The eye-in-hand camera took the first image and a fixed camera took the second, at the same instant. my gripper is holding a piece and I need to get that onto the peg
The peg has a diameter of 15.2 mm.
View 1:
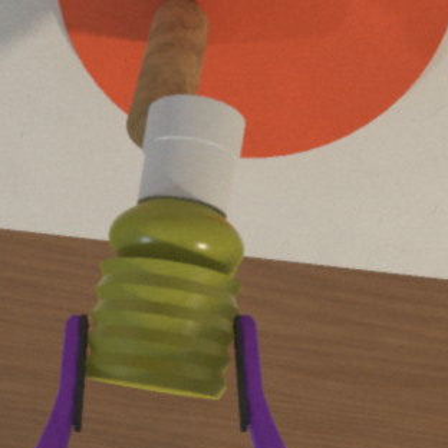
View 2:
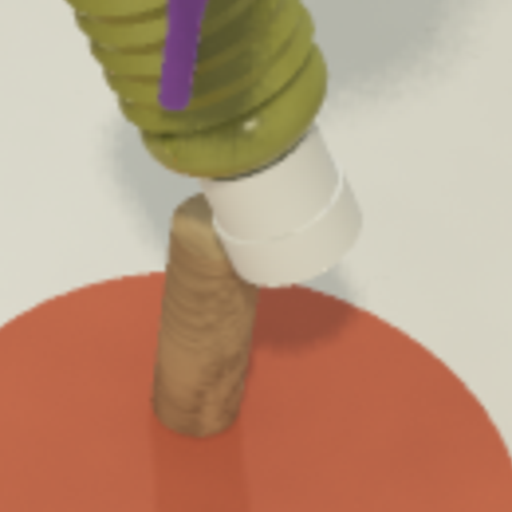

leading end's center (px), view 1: [196, 117]
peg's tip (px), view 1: [156, 135]
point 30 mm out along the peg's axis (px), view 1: [135, 230]
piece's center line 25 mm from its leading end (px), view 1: [178, 230]
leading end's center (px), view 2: [297, 239]
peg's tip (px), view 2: [221, 216]
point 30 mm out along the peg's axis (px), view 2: [241, 68]
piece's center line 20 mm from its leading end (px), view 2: [251, 139]
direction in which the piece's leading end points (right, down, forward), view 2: [0.41, 0.65, 0.64]
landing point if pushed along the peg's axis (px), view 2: [291, 271]
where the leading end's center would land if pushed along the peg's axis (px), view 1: [200, 96]
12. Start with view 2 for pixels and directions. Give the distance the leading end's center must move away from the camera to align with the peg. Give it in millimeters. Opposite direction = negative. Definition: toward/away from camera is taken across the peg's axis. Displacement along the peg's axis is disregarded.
9.7
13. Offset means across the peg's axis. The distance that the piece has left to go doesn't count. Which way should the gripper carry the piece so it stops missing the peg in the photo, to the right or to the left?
It should carry it to the left.
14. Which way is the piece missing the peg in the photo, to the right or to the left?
It's missing it to the right.
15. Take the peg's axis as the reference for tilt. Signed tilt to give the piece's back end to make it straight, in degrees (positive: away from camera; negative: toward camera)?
-2°
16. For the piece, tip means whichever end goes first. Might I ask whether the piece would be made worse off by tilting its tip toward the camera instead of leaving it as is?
Yes
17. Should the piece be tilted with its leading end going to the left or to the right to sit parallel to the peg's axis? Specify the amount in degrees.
27° left
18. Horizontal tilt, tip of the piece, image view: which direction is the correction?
Left
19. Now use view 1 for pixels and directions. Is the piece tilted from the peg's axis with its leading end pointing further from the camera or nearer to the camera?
nearer
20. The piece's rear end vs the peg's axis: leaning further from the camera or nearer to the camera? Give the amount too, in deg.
27° further
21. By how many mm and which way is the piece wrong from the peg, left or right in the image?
7.9 mm right
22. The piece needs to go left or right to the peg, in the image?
Left
